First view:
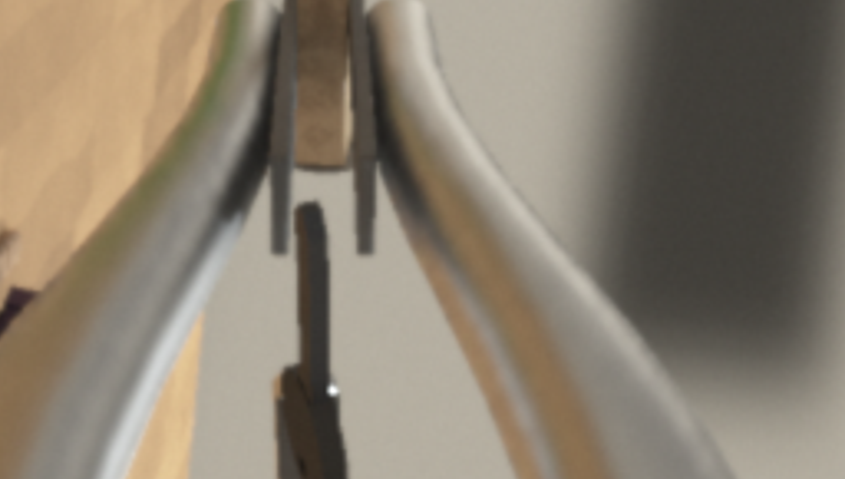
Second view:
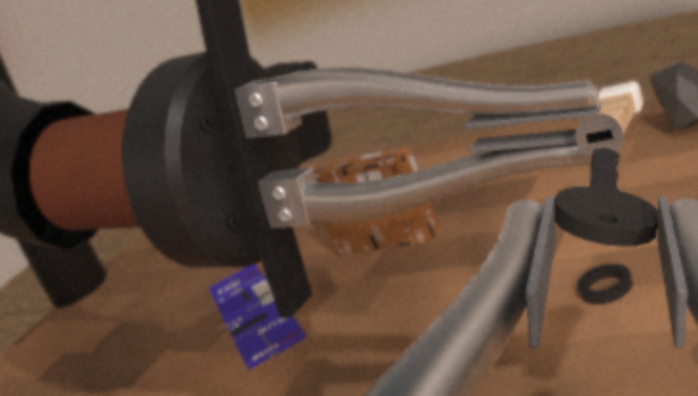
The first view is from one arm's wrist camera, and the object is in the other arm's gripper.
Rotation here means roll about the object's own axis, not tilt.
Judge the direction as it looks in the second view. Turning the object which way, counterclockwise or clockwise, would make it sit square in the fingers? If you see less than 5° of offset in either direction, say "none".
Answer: Counterclockwise
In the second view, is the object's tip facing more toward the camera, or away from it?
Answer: Away
